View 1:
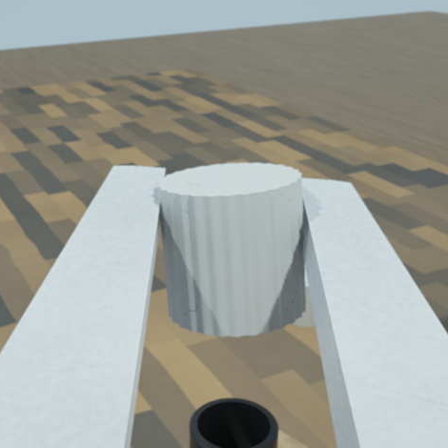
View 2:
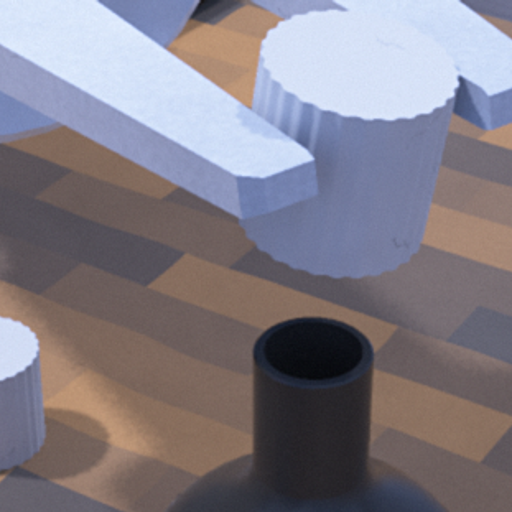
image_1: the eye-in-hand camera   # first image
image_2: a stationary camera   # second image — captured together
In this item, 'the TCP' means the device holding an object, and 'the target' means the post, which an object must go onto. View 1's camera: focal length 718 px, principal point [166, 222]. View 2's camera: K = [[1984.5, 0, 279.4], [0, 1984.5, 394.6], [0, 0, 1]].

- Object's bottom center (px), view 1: [236, 307]
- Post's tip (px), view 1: [233, 424]
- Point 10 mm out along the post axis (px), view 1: [235, 368]
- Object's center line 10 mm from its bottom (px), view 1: [232, 240]
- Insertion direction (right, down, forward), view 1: [0.02, 0.92, 0.40]
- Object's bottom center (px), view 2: [330, 219]
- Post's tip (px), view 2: [313, 350]
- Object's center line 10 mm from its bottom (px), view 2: [345, 139]
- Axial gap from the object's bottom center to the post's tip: 18.5 mm
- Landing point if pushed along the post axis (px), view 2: [325, 363]
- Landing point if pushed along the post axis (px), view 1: [233, 412]

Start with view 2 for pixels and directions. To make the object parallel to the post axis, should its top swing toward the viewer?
No

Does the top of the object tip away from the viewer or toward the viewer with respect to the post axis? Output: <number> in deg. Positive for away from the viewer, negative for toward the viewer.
-4

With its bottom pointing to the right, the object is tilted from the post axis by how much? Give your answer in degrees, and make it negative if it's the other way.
-7

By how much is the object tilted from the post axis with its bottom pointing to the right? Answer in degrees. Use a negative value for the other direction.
-7

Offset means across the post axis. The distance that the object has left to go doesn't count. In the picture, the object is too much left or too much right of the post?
Too much right

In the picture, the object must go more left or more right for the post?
More left

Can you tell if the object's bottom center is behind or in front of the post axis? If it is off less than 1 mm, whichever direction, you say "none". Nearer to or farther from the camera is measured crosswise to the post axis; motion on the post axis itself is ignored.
In front

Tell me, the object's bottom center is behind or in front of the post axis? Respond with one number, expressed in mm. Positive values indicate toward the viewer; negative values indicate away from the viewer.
2.4
